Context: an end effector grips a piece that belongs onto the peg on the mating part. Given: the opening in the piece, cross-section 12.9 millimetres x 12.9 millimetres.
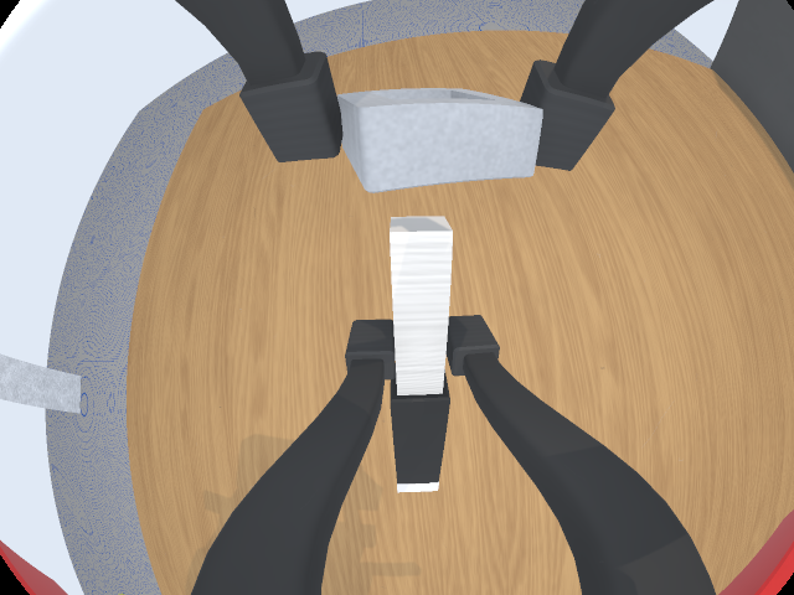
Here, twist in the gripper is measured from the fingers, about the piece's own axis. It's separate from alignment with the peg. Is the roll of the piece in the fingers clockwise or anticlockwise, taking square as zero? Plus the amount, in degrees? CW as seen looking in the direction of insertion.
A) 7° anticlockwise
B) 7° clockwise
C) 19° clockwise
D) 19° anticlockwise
D
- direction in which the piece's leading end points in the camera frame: [0.02, 0.73, 0.68]

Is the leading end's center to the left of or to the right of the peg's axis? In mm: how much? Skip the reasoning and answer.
1.4 mm right

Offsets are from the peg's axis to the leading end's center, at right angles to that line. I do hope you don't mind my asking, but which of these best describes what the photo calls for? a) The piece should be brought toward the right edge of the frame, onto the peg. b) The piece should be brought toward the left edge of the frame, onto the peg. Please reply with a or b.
b
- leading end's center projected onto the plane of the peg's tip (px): (427,245)
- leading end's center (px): (427,156)

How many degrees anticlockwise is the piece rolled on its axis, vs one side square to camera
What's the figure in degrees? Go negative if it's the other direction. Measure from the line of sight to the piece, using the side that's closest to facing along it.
21
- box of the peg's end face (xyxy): [389, 216, 453, 232]

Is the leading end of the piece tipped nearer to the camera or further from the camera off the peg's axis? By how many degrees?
15° further

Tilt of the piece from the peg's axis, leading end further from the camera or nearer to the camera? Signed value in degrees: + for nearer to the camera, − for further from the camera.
-15

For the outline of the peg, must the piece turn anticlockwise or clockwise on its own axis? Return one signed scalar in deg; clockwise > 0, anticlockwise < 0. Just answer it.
16
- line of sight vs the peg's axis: 75°
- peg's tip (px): (419,223)
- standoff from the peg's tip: 13.9 mm
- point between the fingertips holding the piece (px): (427,139)

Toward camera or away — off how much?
13.4 mm toward the camera.

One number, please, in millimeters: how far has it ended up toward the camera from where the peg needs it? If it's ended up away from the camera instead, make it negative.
+13.4 mm

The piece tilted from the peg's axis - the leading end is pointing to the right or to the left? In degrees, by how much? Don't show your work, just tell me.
1° left
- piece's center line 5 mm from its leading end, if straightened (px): (427,122)
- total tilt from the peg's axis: 15°
